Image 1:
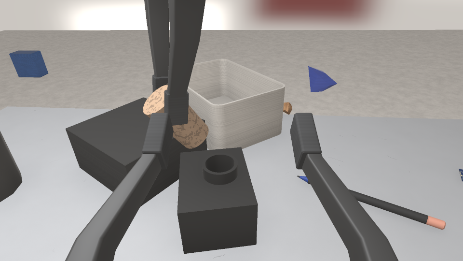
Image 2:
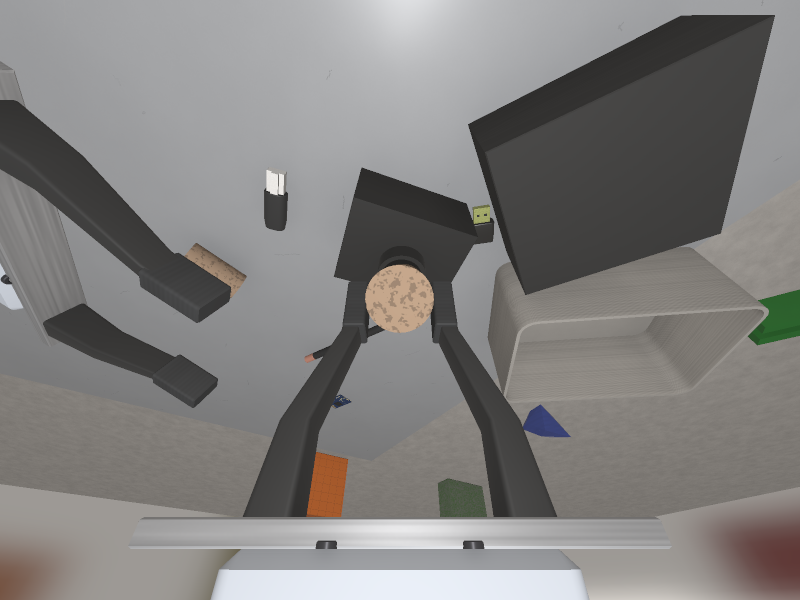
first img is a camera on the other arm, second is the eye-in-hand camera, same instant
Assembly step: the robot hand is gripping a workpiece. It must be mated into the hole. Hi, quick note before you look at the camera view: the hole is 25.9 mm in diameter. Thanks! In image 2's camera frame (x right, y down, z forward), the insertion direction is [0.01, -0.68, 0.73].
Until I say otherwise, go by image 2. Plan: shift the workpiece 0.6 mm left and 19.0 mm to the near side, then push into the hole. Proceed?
Not yet. That move goes the wrong way. Tilt the workpiece's rear end 34° to the far side, pivoting on its tip. Move the workpiece 0.6 mm left and 19.0 mm to the far side. Then guide it straight in.
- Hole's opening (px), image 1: [219, 163]
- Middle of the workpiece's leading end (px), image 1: [195, 135]
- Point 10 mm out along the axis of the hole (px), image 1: [219, 153]
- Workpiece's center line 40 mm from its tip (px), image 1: [162, 103]
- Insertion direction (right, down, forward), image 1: [0.02, 0.86, 0.50]
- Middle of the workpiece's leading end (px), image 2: [402, 286]
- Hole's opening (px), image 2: [401, 275]
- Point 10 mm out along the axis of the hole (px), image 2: [401, 285]
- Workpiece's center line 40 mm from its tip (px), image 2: [399, 297]
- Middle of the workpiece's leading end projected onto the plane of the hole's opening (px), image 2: [402, 251]
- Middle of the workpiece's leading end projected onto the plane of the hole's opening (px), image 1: [199, 169]
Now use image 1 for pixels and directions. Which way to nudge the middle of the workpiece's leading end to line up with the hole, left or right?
Right
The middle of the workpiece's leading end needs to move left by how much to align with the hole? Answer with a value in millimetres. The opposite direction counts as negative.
-18.1
